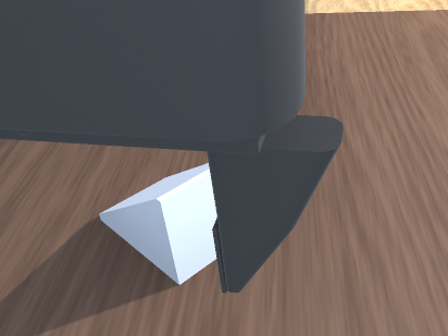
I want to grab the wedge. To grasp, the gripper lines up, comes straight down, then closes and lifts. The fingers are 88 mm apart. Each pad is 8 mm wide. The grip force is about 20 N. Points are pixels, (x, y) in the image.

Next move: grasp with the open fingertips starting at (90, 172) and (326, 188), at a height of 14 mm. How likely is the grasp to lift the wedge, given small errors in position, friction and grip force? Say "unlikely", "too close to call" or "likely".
unlikely
